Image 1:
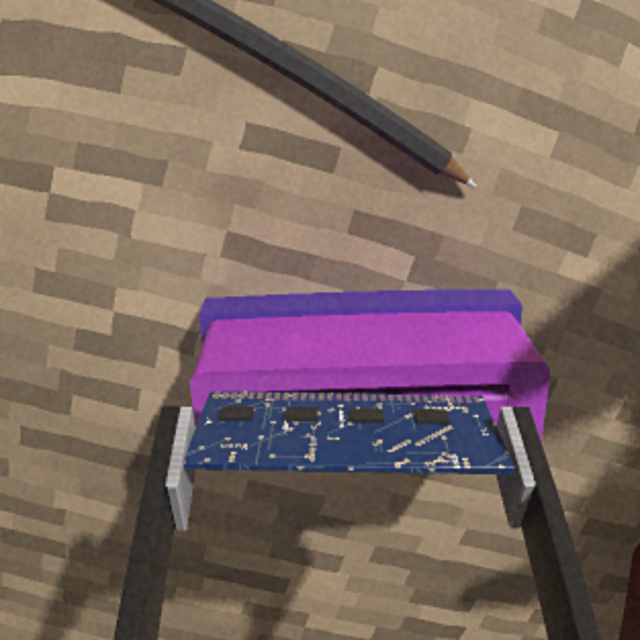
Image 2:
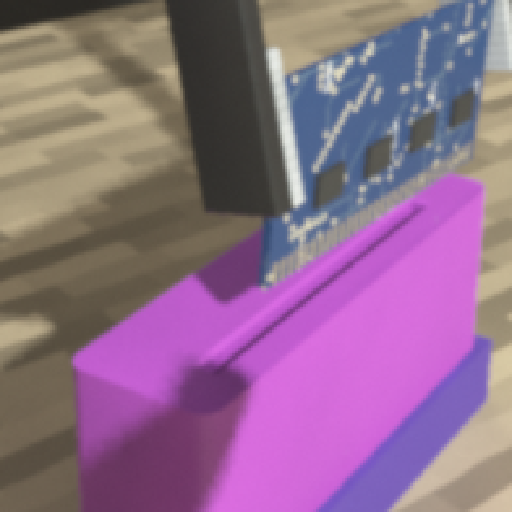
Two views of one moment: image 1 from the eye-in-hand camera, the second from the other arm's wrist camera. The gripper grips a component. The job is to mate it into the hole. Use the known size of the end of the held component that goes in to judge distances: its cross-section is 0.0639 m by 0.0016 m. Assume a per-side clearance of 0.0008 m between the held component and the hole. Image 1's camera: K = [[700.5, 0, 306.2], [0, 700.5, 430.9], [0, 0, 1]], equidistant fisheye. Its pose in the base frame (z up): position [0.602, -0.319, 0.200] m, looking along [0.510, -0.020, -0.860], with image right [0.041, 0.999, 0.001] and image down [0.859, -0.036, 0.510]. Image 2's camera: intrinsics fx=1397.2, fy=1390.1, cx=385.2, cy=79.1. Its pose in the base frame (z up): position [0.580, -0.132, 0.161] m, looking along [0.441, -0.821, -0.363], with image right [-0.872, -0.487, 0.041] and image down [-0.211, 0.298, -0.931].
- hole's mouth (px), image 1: (380, 395)
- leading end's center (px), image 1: (346, 396)
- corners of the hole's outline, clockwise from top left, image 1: (246, 394), (510, 385), (508, 396), (247, 405)
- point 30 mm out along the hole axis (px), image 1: (393, 462)
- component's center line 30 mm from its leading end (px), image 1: (349, 461)
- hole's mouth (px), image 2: (325, 273)
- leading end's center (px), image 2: (376, 216)
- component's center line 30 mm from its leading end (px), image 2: (396, 47)
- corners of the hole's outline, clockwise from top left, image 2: (198, 363), (412, 198), (427, 202), (216, 370)
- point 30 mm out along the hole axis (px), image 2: (331, 104)
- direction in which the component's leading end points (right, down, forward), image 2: [-0.11, 0.93, 0.36]
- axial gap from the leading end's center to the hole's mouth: 8.1 mm
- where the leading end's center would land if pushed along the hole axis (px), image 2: (374, 259)
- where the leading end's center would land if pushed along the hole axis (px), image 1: (345, 380)
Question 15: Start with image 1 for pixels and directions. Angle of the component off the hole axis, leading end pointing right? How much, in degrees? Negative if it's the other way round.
1.4
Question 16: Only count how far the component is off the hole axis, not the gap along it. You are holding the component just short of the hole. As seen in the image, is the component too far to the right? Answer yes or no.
No
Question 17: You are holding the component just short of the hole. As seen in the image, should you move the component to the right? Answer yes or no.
Yes
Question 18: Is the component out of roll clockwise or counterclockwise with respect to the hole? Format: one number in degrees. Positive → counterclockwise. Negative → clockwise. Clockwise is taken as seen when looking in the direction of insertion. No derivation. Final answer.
-2.4
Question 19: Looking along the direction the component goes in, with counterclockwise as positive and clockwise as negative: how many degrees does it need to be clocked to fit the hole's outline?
2.4°
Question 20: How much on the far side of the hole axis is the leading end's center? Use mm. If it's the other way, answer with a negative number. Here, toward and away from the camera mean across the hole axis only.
-5.4
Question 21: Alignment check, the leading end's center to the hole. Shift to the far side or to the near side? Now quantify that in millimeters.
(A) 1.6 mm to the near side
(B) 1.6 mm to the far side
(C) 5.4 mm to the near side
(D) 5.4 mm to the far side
D
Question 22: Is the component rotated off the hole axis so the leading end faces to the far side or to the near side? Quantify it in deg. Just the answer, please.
far side, 3.4°
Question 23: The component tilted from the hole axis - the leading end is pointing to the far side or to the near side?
far side
